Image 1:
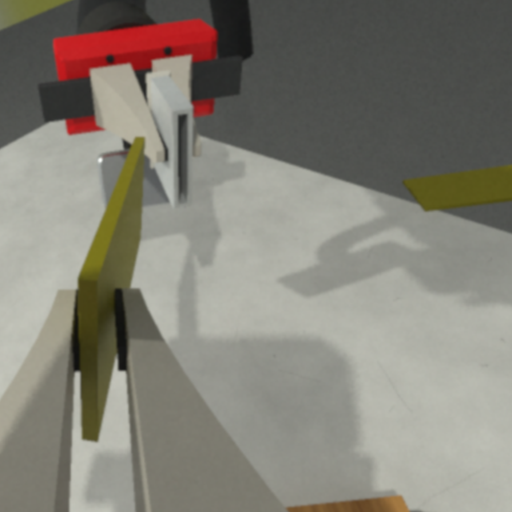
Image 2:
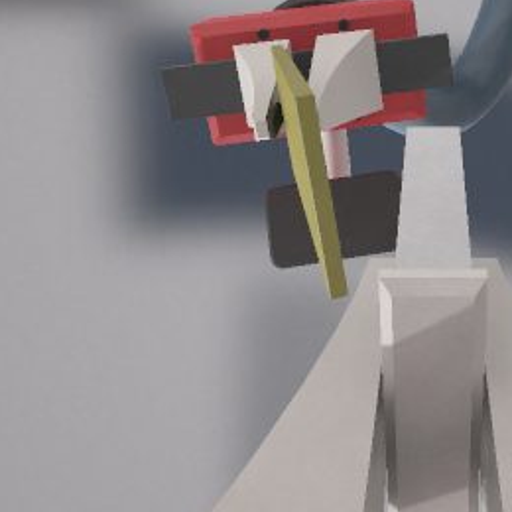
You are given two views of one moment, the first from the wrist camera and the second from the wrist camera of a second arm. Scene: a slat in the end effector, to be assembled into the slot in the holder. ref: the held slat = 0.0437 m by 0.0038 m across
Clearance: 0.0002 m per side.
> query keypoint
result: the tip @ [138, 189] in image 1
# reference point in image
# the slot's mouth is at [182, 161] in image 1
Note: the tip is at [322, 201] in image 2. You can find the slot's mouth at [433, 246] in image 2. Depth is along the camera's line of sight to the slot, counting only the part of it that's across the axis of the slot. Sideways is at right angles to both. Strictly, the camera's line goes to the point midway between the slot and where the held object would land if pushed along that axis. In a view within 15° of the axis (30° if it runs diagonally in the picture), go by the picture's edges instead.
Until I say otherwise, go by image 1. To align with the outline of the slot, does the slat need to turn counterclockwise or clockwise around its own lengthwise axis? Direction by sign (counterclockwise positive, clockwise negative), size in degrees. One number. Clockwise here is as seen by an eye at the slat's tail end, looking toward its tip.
6
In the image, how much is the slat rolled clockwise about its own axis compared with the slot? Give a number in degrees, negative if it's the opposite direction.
6
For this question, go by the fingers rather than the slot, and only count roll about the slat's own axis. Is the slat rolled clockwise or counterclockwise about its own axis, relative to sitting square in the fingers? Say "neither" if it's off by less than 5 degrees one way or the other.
neither
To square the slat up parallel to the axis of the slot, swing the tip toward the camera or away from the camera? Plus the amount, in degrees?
16 degrees toward
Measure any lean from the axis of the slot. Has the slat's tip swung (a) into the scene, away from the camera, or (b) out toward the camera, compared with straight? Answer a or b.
a
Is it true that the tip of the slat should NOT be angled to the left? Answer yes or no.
no
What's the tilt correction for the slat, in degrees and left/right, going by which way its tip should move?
12° left
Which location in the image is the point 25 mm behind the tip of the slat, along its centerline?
[130, 216]
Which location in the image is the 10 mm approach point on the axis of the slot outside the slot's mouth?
[189, 173]
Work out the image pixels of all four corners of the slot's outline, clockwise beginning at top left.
[177, 114], [188, 113], [187, 202], [178, 204]
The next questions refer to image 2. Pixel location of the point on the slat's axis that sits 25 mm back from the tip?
[309, 167]
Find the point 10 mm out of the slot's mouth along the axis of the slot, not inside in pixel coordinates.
[433, 216]
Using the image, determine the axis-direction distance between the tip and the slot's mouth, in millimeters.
13.6
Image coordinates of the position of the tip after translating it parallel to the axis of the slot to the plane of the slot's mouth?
[311, 240]
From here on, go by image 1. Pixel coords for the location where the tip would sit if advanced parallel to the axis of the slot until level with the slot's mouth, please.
[132, 172]
